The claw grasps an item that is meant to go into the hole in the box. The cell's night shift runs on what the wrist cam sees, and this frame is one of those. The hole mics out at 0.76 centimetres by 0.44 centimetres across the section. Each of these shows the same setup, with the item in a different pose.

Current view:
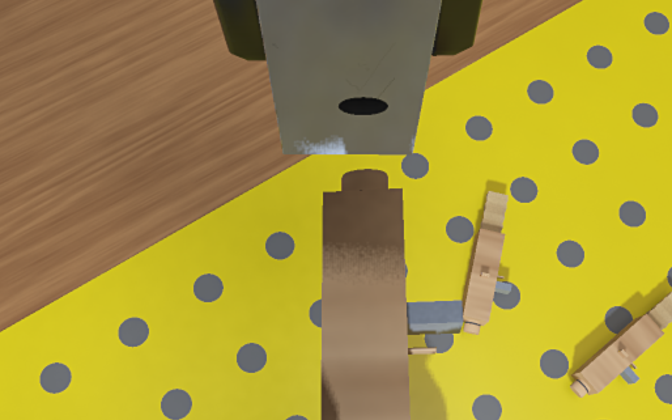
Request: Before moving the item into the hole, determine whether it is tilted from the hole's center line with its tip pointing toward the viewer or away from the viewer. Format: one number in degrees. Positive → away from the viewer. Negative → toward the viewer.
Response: 0
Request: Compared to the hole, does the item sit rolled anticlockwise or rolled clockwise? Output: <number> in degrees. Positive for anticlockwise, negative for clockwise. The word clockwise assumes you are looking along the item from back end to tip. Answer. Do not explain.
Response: 6
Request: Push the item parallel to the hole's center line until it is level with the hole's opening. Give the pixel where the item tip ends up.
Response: (363, 98)

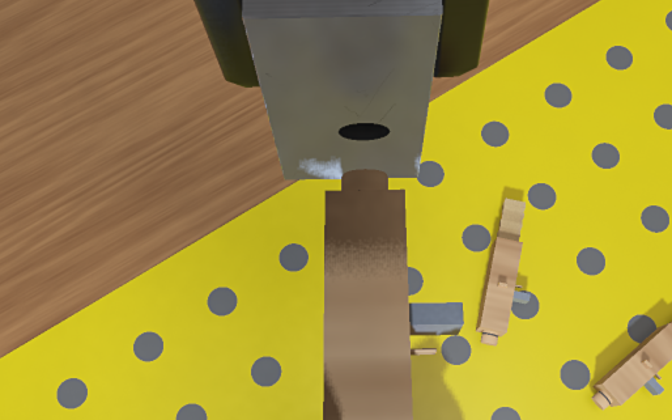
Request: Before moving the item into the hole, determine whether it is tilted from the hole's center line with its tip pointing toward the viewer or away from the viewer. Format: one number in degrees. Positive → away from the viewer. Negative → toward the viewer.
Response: 0
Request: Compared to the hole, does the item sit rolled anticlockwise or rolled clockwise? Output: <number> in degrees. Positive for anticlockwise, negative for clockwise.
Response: 0
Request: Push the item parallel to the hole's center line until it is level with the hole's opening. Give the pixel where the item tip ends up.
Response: (364, 131)

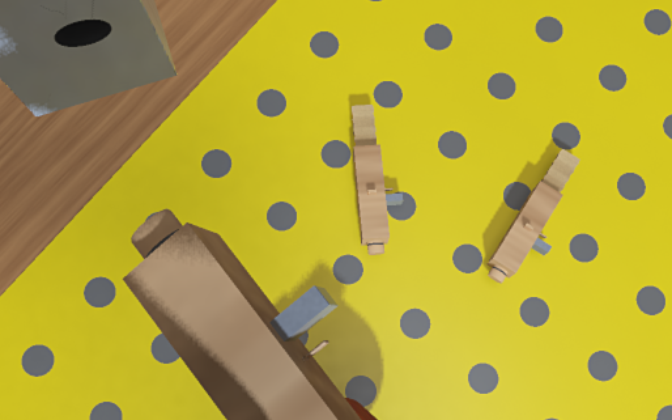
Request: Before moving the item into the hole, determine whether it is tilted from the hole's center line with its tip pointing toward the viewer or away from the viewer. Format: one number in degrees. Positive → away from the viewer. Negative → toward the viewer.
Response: 0
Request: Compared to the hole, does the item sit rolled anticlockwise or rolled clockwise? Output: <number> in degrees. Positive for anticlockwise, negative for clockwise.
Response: 14
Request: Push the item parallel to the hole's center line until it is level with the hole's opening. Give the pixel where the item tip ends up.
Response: (100, 44)

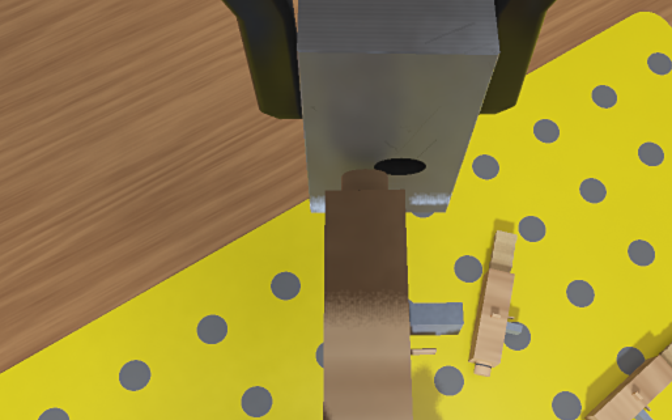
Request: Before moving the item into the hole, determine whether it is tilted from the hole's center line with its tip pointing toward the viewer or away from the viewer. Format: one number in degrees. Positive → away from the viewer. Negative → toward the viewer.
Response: -2
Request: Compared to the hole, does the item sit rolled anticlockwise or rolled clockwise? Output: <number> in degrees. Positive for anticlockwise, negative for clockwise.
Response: 3
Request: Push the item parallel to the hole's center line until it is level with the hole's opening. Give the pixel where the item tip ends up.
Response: (364, 165)

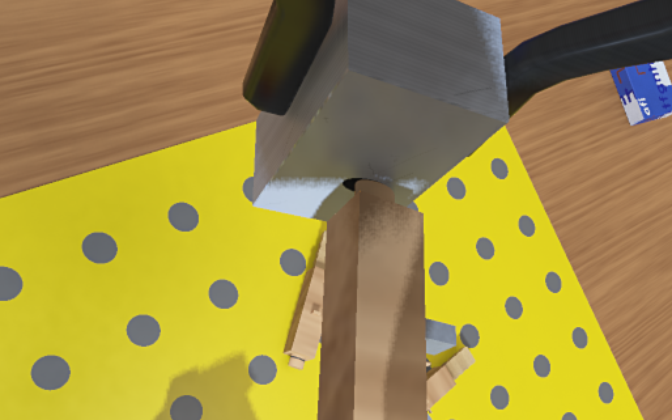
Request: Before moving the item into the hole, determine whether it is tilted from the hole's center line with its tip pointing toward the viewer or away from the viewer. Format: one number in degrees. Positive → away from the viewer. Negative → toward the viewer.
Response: 5
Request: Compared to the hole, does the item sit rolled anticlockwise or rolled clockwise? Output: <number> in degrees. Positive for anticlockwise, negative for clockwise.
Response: -4
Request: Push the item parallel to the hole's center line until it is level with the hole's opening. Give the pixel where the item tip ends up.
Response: (374, 186)

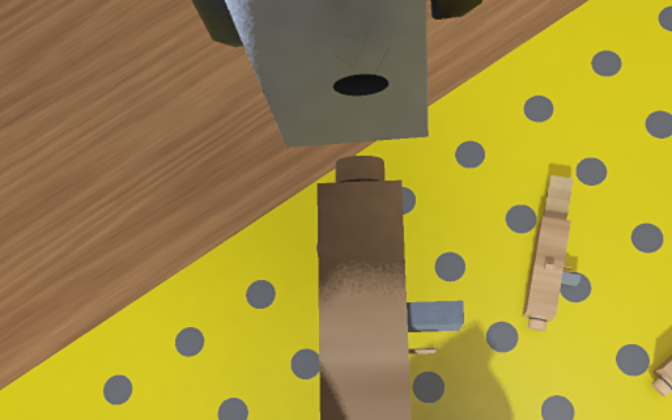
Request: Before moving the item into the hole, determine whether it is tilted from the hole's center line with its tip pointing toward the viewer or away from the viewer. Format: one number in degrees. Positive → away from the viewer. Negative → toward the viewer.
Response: -6
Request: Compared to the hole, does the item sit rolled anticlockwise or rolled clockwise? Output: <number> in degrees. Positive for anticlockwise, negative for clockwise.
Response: -5
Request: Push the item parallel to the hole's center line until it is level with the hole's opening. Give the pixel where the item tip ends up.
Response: (359, 99)

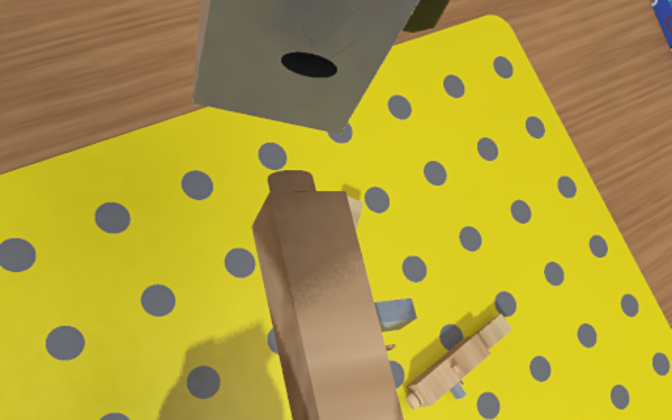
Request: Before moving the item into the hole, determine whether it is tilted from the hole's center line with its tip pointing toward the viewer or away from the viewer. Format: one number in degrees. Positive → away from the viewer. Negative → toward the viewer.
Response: -2
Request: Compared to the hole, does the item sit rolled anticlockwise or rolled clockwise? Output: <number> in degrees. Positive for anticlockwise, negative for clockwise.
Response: -2
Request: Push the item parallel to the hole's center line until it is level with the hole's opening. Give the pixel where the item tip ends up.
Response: (291, 105)

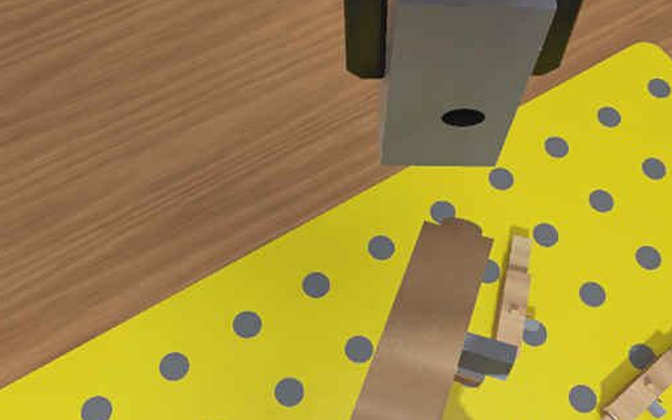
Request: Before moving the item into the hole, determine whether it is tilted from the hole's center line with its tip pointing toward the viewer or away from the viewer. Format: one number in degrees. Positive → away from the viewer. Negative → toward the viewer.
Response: 12
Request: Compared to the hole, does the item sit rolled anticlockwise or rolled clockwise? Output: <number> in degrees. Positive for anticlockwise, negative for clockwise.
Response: 3
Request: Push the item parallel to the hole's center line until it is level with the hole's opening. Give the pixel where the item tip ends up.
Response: (452, 117)
